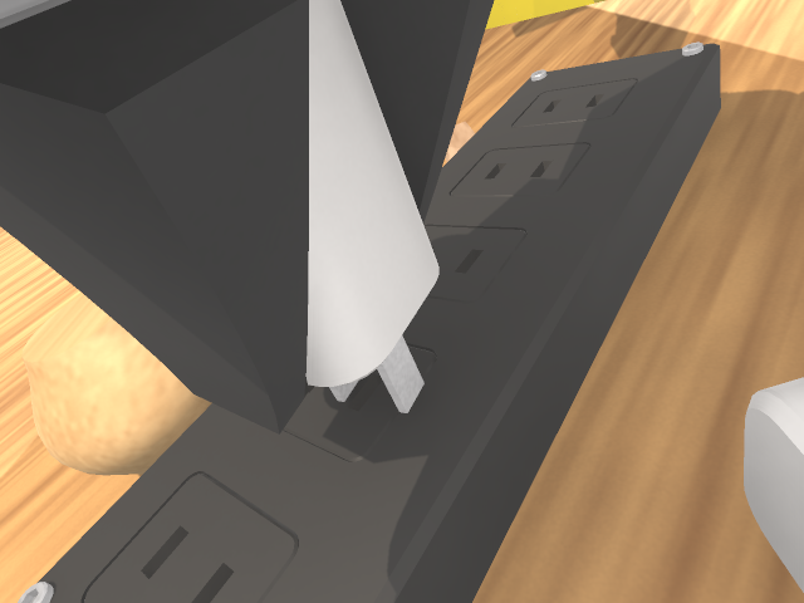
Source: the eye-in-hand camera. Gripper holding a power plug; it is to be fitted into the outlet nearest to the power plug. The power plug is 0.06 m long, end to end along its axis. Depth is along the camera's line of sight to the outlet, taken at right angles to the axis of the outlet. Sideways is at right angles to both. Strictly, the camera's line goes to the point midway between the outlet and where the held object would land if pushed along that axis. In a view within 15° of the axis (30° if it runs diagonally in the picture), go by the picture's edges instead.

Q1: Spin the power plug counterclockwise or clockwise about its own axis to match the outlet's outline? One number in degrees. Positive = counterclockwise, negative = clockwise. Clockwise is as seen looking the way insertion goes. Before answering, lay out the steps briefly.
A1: Across its lower end, its midline runs from x=371, y=408 to x=389, y=379
Matched to the outlet, that would run from x=369, y=407 to x=391, y=380
So it's rolled about 9° counterclockwise
Answer: -9
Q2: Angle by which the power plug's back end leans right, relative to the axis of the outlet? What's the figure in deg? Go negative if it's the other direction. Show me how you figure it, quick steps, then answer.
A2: Lower end at x=380, y=393
20 mm back along its center line: x=331, y=301
If it were straight, that would be at x=327, y=304
The difference has a component of 4.8 px right
At about 6.96 px/mm, that's 4.8 / 6.96 = 0.7 mm
Its back end leans asin(0.7 / 20) = 2° that way, so its lower end points left
Answer: 2
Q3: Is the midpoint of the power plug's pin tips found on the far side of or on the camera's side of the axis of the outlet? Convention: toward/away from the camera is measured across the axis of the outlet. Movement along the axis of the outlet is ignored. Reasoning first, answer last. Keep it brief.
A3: Lower end at x=380, y=393, outlet at x=340, y=383
Gap along the axis ≈ 0.3 mm
Pushed straight in, it lands at x=381, y=395
Its miss has a component of 31.8 px towards the camera
Scale that way ≈ 3.79 px/mm
Offset = 31.8 / 3.79 = 8.4 mm
Answer: Camera's side
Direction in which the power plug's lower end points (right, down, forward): [0.34, 0.77, 0.55]
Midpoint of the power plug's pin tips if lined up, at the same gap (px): x=340, y=382
